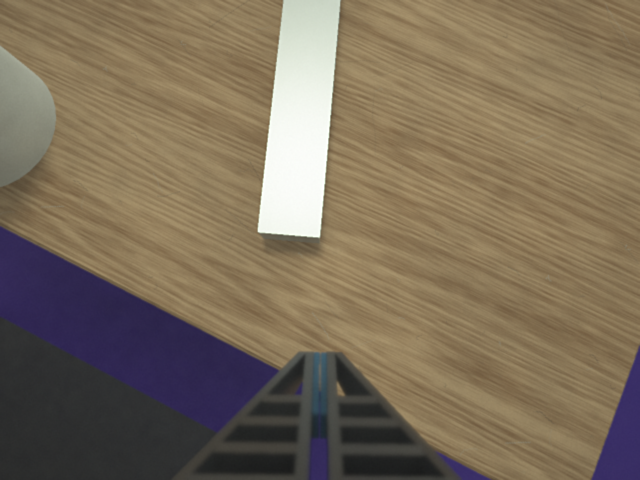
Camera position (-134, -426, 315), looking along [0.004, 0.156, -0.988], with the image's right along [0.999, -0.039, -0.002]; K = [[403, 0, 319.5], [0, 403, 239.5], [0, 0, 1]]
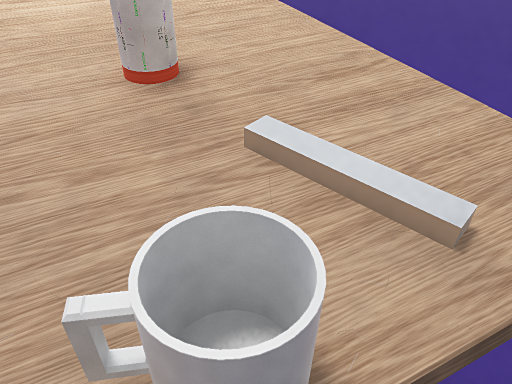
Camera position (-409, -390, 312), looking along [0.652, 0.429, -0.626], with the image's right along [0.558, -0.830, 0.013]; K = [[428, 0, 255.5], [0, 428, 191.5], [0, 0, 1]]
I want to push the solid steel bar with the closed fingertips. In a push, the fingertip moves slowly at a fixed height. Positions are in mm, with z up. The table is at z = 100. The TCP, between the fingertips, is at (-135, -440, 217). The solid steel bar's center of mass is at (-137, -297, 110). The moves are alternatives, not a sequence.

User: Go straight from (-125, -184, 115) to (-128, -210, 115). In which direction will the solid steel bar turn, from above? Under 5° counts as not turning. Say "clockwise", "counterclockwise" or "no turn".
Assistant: no turn

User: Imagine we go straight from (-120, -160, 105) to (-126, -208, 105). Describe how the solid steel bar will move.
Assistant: It slides along with almost no turn.

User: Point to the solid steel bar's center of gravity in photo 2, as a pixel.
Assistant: (345, 172)
